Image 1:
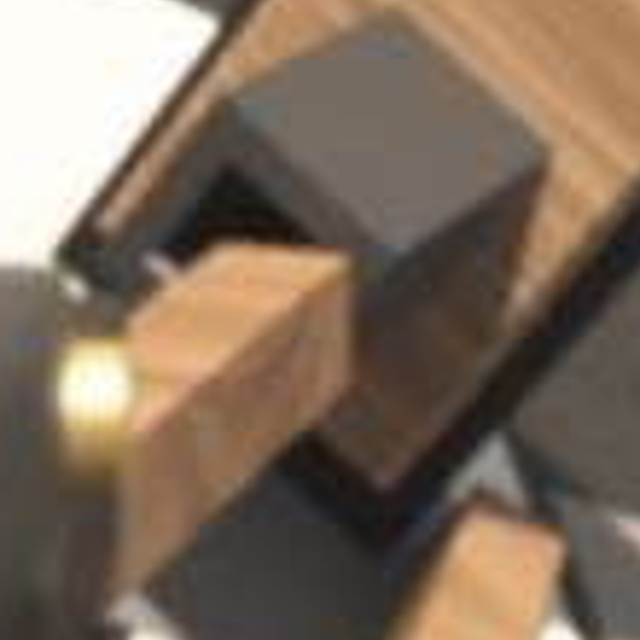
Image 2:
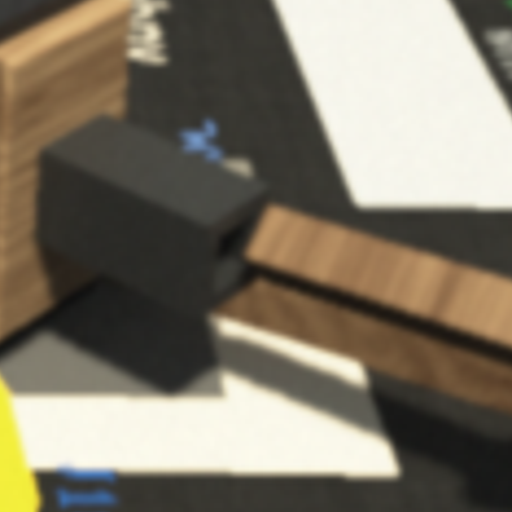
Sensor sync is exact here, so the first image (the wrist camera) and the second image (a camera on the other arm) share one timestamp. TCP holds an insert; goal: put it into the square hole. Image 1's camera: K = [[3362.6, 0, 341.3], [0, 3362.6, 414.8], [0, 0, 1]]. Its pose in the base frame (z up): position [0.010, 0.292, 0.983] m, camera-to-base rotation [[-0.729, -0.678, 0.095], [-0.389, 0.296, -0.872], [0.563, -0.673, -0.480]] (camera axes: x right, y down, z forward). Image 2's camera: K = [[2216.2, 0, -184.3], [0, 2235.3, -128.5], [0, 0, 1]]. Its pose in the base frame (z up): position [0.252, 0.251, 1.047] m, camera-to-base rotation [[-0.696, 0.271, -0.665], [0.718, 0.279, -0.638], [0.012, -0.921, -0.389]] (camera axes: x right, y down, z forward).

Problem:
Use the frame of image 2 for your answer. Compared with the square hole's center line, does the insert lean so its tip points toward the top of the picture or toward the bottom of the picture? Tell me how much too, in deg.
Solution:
6° down
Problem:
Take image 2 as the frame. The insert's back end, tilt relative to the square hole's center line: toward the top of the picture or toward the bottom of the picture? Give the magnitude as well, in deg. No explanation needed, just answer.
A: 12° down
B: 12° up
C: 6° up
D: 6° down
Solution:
C
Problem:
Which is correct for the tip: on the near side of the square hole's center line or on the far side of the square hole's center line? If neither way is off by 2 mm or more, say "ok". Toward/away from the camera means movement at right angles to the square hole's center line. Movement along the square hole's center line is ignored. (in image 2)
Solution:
far side
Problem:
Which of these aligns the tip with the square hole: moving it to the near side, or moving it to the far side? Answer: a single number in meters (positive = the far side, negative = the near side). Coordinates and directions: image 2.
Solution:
-0.0034
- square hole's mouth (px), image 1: (240, 258)
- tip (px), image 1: (285, 315)
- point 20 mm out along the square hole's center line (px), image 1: (83, 355)
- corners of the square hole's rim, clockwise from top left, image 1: (228, 164), (328, 257), (252, 351), (154, 260)
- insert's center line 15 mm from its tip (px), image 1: (199, 388)
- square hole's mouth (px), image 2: (235, 253)
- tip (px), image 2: (265, 243)
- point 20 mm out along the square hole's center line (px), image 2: (372, 317)
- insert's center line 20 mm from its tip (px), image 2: (409, 291)
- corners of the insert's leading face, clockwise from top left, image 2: (269, 204), (286, 231), (262, 282), (245, 256)
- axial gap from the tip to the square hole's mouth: 0.0017 m
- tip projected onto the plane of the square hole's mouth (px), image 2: (254, 238)
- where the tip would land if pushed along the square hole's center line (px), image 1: (297, 307)
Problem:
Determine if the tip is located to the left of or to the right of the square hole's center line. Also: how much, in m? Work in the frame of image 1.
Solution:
0.0036 m right
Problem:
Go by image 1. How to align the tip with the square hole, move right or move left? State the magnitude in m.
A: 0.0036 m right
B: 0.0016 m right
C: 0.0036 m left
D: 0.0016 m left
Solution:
C
